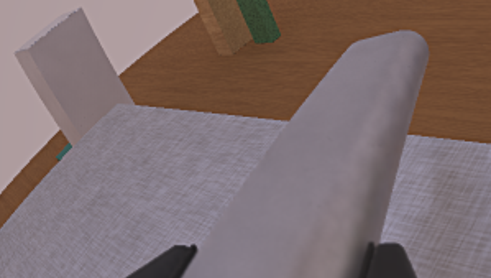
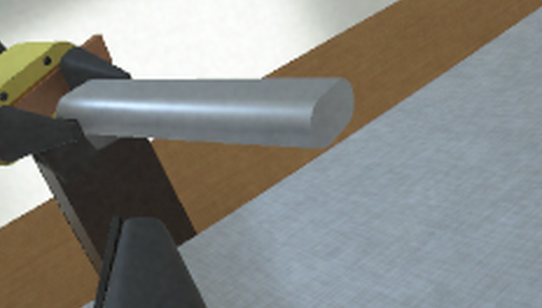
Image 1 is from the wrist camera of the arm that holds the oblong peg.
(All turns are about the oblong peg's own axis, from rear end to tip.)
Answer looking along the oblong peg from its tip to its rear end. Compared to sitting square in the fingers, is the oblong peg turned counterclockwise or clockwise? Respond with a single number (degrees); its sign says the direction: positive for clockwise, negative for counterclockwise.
9
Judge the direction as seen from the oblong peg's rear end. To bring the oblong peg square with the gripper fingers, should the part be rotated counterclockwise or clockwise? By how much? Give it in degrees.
clockwise, 9 degrees
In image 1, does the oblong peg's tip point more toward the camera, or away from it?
away
